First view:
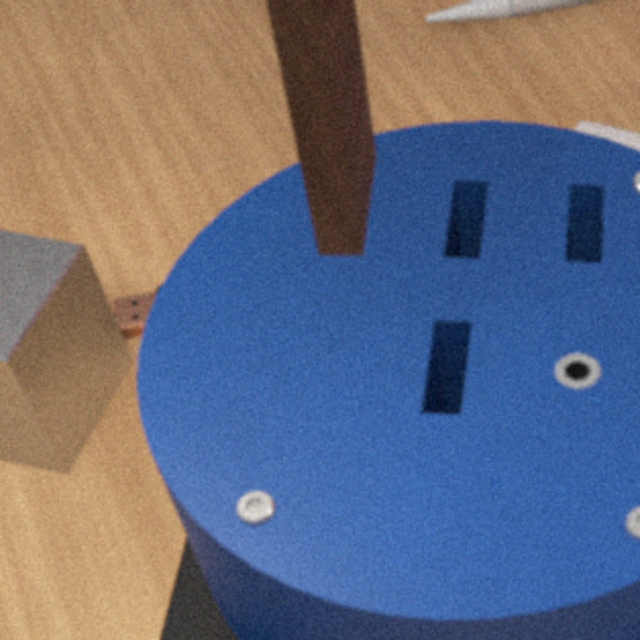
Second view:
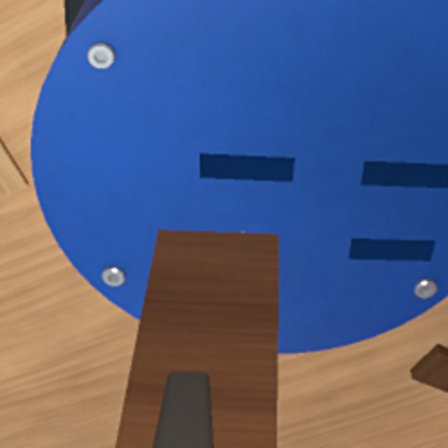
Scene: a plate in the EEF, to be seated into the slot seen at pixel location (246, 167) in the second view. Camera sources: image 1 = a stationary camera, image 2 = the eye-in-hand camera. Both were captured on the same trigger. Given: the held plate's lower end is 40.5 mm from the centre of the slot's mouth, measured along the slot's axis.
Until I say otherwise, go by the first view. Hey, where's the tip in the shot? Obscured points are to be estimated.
(348, 204)
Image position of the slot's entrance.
(447, 366)
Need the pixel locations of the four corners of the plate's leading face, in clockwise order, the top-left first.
(334, 154), (376, 155), (363, 256), (318, 256)
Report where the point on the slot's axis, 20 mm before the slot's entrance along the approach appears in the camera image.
(438, 282)
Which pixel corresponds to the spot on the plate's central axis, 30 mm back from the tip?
(317, 23)
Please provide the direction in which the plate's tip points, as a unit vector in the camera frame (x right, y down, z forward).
[-0.02, 0.56, 0.83]
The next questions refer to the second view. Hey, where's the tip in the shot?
(218, 244)
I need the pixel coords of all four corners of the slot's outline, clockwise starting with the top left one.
(200, 153), (295, 157), (292, 182), (199, 177)
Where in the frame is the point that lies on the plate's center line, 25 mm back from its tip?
(207, 351)
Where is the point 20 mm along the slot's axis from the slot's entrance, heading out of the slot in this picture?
(246, 222)
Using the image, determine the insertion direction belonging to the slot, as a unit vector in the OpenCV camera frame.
[0.03, -0.52, 0.85]
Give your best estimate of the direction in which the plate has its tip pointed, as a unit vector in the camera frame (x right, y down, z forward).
[0.06, -0.53, 0.84]
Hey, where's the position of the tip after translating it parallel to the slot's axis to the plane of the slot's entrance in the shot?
(225, 126)
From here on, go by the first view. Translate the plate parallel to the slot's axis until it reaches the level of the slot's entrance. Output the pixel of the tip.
(381, 387)
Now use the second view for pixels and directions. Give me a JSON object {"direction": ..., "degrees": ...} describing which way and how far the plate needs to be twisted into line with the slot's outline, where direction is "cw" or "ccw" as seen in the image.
{"direction": "cw", "degrees": 2}
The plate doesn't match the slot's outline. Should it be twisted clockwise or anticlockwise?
clockwise
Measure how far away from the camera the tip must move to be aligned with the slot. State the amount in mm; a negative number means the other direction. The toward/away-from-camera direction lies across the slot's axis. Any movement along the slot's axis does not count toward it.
11
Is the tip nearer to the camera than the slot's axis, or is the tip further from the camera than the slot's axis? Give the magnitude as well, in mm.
nearer, 11 mm
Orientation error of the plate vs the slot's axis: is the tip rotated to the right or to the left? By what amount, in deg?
right, 2°
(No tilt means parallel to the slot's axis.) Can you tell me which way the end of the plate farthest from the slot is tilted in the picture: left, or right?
Left
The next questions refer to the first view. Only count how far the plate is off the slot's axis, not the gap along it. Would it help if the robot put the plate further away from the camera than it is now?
Yes
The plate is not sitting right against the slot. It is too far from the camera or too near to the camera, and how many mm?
Too near to the camera, by 3 mm.
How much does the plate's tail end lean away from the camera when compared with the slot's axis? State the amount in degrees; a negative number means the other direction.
-2
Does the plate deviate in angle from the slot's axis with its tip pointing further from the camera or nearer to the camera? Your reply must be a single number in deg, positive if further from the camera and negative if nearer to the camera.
2
